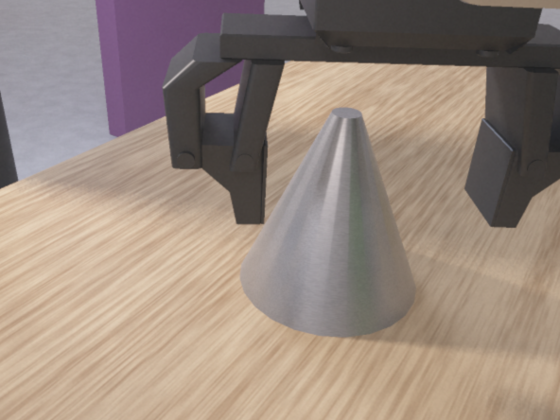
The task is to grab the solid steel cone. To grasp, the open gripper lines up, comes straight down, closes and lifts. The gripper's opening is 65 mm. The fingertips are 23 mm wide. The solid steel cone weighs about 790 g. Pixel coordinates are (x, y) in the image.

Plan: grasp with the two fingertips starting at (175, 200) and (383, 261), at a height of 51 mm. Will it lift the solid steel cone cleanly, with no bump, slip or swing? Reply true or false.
false
